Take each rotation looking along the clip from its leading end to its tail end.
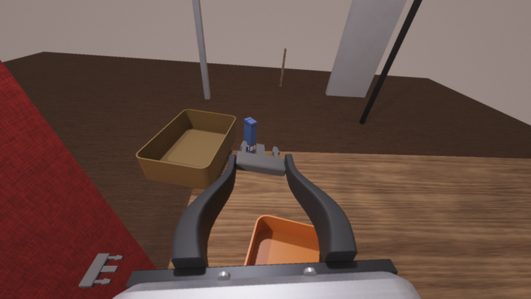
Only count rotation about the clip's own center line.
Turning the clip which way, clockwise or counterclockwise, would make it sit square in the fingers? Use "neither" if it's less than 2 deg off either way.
Clockwise
